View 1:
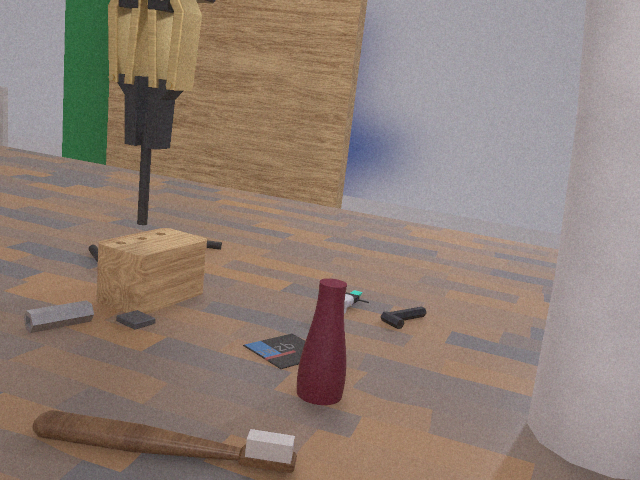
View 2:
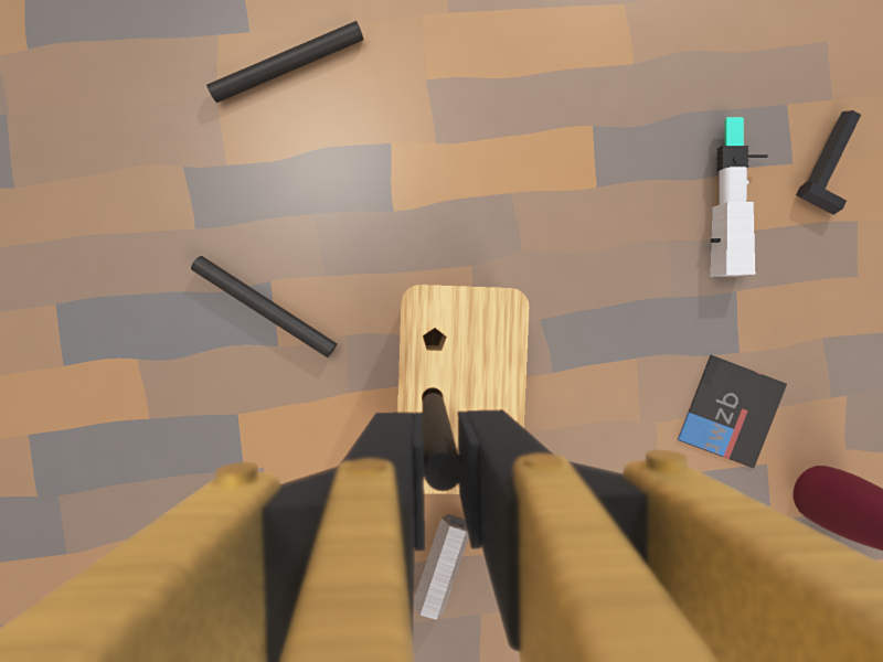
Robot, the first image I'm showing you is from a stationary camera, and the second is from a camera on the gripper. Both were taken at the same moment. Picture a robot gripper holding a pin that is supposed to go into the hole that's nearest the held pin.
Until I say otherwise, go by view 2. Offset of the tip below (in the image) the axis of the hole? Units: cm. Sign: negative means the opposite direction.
0.00
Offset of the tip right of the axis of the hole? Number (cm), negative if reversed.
0.00
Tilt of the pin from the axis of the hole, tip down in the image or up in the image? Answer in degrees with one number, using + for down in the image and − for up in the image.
0
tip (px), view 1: (142, 224)
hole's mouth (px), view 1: (141, 238)
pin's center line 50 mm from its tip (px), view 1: (145, 157)
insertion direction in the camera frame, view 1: [-0.11, 0.96, 0.24]
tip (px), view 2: (433, 404)
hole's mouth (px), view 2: (432, 398)
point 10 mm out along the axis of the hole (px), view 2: (433, 403)
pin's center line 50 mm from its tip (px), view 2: (439, 445)
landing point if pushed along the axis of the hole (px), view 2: (432, 398)
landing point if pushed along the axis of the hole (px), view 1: (141, 238)
